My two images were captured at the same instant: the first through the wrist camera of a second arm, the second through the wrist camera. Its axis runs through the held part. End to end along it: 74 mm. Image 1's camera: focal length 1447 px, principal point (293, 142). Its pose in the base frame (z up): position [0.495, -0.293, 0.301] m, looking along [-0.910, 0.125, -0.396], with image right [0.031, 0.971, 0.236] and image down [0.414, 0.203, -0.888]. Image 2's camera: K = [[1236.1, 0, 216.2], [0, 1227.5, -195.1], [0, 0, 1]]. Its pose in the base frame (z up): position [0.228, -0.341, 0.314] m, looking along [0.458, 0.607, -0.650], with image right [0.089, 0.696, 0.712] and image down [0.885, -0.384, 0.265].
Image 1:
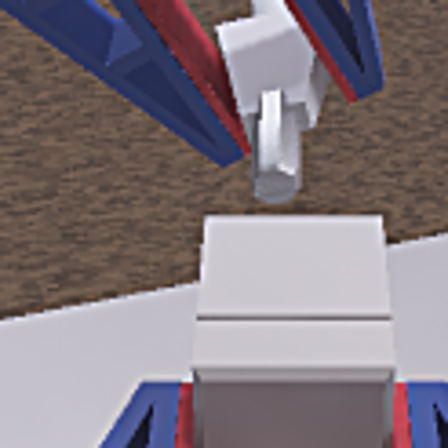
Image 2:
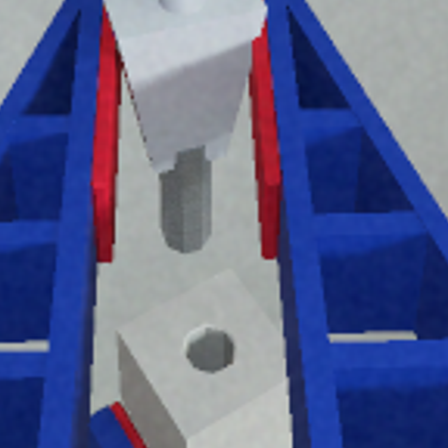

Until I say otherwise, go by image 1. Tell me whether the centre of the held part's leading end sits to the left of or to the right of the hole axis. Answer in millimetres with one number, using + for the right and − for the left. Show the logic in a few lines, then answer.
Tip at (275, 186), hole at (293, 287)
Gap along the axis ≈ 21.9 mm
Pushed straight in, it lands at (273, 301)
Its miss has a component of 20.4 px to the left
Scale that way ≈ 9.52 px/mm
Offset = 20.4 / 9.52 = 2.1 mm
Answer: -2.1

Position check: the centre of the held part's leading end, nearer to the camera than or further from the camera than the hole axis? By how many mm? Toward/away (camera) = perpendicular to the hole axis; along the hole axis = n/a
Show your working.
Image 1: tip at (275, 186), hole at (293, 287)
Image 2: tip at (186, 236), hole at (209, 348)
Let g be the gap along the axis, d the offset away from image 1's camera, and s the offset to the right in image 1
s ≈ -2.1 mm
In image 1 it looks 11.8 mm out along the axis: 0.61 g - 0.8 d - 0.01 s = 11.8
In image 2 it looks 12.5 mm out along the axis: 0.55 g + 0.7 d + 0.45 s = 12.5
Solving: g = 21.9 mm, d = 2.0 mm
Answer: Further, 2.0 mm

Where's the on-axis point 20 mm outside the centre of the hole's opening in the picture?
(293, 182)

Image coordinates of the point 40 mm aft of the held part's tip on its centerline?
(278, 31)

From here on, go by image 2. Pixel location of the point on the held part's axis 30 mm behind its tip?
(183, 54)

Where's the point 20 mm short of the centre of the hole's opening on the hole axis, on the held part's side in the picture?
(209, 249)

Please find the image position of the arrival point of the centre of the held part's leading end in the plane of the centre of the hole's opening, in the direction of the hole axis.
(188, 345)
